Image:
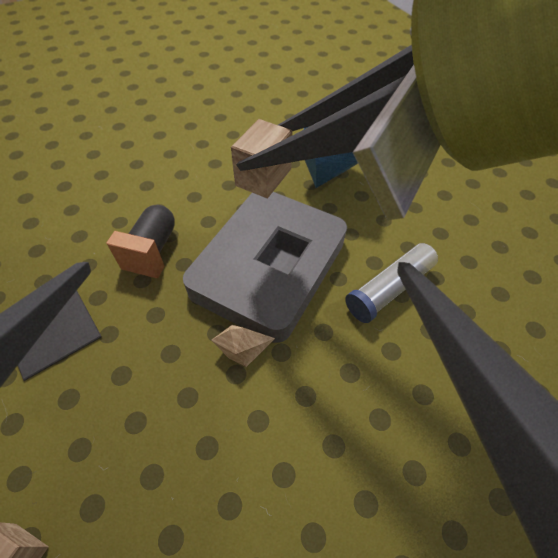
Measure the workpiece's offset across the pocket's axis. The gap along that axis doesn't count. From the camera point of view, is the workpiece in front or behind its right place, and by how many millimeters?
Behind, 7.5 mm

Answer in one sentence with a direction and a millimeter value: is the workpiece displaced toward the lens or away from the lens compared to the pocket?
It is displaced 7.5 mm away from the lens.

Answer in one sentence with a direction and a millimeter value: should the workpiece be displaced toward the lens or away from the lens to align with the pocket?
It should be displaced 7.5 mm toward the lens.

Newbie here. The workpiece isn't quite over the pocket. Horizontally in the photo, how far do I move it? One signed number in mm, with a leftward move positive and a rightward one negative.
-12.0 mm
